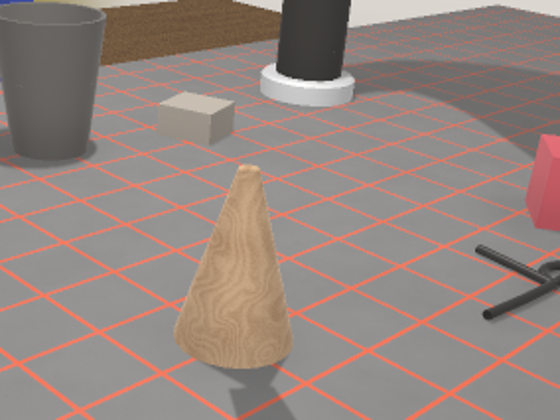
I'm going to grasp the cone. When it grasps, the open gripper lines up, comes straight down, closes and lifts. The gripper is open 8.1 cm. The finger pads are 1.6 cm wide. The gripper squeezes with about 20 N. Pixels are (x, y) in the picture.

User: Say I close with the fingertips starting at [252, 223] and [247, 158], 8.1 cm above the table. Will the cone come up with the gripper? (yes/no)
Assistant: yes
